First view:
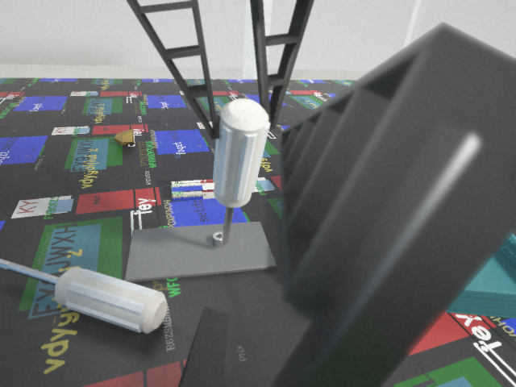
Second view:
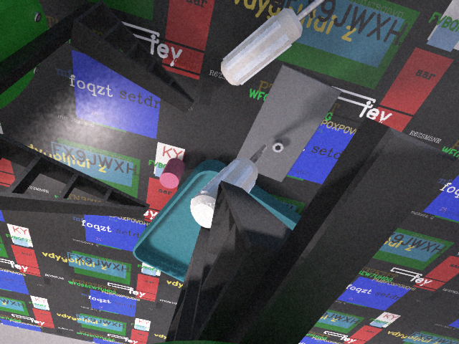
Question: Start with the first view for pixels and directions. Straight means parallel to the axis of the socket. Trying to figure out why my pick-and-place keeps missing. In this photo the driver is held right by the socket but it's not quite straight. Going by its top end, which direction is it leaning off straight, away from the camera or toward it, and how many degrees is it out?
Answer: Toward the camera, 20°
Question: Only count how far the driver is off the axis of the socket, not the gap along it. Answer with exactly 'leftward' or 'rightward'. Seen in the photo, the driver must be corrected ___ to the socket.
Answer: leftward
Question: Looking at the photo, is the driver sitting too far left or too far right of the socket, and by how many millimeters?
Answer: Too far right, 3.5 mm
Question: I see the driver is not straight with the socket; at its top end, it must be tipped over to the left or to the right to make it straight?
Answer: It must be tipped to the left.
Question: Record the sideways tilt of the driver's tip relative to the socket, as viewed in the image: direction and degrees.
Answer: Left, 4°
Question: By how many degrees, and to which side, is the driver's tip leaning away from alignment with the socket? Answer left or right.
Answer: 4 degrees, left
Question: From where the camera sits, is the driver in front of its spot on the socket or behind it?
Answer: in front
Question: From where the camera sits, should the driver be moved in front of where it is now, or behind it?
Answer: behind
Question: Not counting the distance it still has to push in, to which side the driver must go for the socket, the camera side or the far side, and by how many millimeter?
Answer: To the far side, 11.0 mm.
